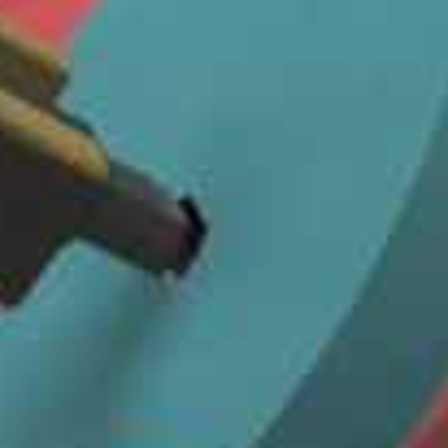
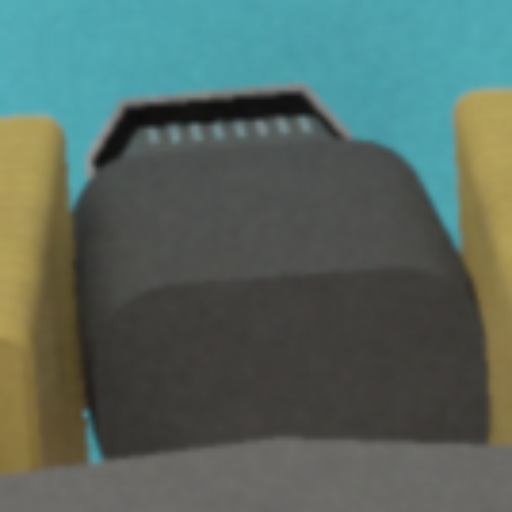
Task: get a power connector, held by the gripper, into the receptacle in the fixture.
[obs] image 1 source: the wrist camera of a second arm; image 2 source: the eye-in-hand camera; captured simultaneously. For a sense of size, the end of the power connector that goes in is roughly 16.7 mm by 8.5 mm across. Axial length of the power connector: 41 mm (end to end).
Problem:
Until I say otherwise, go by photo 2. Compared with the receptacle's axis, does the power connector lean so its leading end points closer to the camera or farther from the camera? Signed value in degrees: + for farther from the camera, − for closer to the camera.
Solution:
0
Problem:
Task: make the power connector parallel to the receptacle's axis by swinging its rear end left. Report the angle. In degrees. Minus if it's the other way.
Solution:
3
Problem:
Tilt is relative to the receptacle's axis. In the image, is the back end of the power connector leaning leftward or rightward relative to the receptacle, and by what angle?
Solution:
Rightward, 3°
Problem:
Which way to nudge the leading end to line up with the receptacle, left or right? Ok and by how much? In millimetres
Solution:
0.6 mm left
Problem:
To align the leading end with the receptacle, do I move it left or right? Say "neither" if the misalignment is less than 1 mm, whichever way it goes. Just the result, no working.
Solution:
neither
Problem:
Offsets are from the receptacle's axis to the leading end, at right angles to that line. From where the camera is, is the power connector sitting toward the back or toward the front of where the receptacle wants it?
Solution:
back
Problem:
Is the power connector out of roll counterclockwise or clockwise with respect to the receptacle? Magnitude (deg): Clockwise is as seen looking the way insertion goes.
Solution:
1° clockwise
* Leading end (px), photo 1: (161, 228)
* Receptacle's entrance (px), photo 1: (182, 233)
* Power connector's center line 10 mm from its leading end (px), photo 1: (107, 200)
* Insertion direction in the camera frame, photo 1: [0.85, 0.42, 0.33]
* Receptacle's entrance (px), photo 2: (219, 160)
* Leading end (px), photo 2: (230, 183)
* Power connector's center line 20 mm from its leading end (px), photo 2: (257, 273)
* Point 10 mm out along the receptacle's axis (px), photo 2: (224, 202)
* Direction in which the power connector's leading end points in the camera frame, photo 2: [-0.01, -0.14, 0.99]
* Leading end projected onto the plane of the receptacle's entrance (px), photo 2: (228, 169)
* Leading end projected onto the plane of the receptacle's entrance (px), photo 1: (180, 238)
